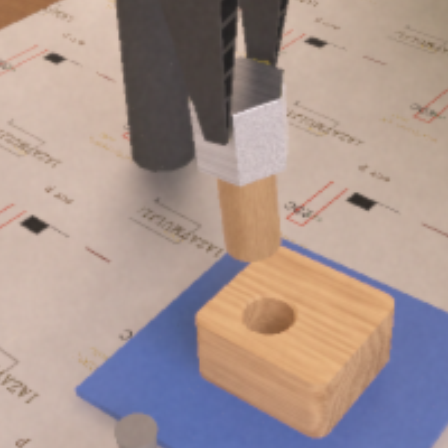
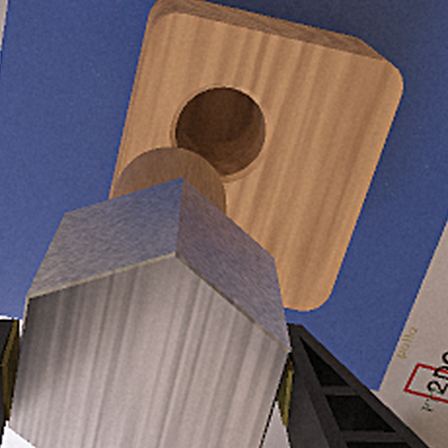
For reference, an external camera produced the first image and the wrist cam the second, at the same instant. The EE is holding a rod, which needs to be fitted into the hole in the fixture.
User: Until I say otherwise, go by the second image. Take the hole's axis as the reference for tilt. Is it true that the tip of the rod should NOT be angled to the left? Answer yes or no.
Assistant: no
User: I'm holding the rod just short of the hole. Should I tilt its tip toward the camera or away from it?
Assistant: Toward the camera.
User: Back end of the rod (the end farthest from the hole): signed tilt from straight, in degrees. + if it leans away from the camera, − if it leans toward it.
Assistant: -2.7°
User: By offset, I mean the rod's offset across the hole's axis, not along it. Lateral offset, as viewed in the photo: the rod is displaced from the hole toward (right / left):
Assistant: Left
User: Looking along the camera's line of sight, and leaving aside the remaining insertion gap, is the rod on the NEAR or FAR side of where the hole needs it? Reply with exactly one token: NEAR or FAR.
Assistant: NEAR
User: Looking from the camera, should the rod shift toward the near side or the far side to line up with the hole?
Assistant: Far side
